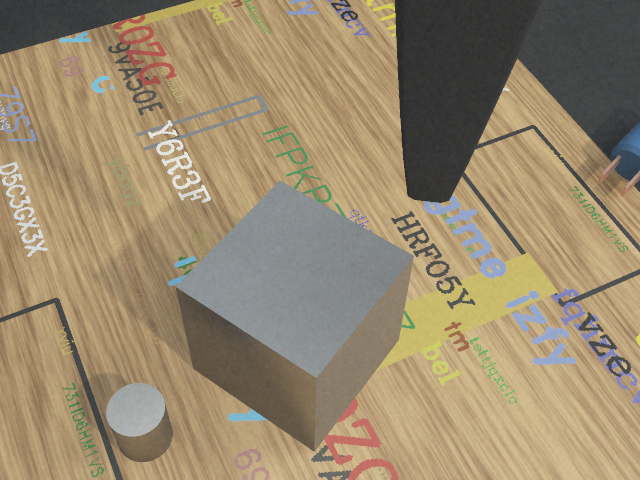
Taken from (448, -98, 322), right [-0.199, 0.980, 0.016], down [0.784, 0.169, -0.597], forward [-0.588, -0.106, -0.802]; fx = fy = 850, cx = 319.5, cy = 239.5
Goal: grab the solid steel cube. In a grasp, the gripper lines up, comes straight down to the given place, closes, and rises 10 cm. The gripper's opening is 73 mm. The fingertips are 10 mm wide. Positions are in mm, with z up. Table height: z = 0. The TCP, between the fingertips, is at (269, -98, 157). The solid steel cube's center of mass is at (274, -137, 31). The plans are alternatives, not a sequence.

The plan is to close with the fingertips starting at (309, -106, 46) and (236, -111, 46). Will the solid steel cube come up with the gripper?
No.

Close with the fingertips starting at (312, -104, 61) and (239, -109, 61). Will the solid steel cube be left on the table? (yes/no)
yes
